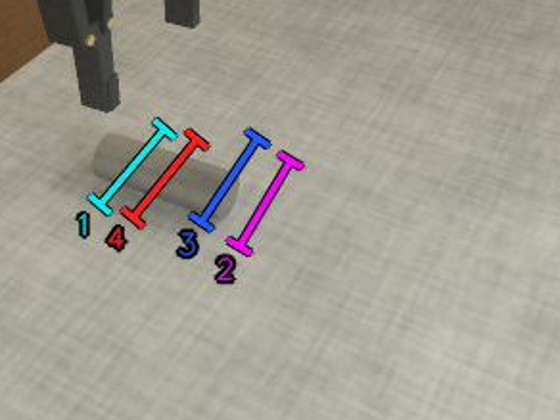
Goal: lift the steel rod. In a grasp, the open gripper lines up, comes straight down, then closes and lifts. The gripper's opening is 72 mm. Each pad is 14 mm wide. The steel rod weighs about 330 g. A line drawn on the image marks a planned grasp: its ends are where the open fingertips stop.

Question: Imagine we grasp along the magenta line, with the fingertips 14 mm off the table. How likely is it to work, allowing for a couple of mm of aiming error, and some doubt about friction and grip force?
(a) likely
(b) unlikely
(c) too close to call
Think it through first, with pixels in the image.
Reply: Open fingertips: (239, 246) and (290, 160)
Way in: clear.
Between the pads: nothing. They close 12 mm to the side of it.
Answer: b
